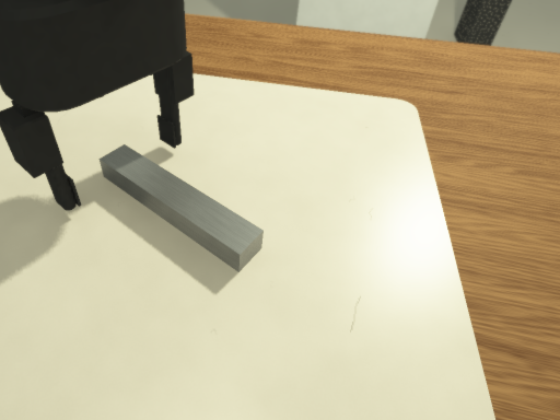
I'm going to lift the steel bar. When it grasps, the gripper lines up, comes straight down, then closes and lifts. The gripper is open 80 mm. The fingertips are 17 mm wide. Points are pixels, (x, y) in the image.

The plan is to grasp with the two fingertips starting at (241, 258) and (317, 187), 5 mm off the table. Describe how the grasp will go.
A finger hits the steel bar on the way in.
